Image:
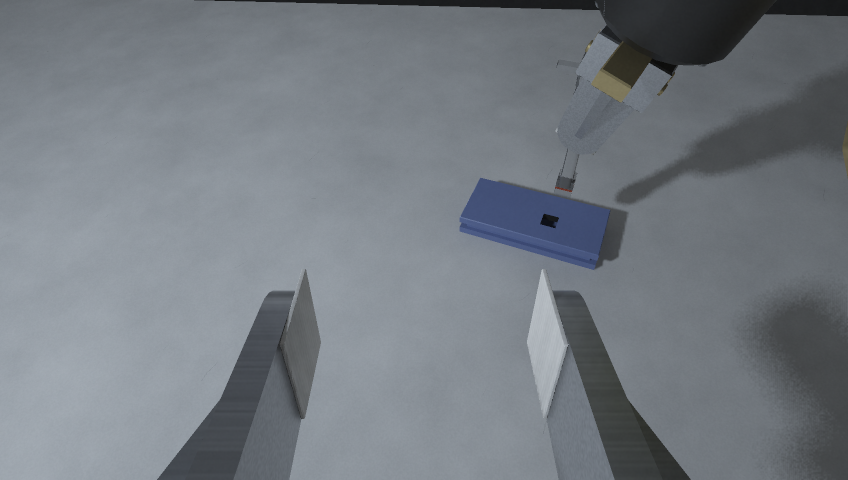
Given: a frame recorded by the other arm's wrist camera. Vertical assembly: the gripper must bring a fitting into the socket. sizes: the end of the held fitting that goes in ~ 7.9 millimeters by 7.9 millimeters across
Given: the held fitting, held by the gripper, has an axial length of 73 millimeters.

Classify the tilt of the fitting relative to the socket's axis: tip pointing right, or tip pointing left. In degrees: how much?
1 degree left
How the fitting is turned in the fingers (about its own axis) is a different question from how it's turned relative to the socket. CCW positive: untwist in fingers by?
-11°
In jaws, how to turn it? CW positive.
+11°
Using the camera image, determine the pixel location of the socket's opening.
[549, 220]
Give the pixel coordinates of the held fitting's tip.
[563, 192]
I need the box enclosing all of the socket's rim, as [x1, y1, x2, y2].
[539, 213, 559, 228]
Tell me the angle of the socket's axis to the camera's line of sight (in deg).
43
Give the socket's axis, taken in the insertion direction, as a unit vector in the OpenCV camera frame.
[0.05, 0.65, 0.76]
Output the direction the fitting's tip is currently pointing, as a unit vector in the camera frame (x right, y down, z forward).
[0.05, 0.64, 0.77]
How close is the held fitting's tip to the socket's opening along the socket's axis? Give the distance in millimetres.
22.5 mm
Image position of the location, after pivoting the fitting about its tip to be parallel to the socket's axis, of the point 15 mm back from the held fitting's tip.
[568, 169]
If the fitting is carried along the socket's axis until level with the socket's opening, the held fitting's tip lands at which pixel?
[556, 223]
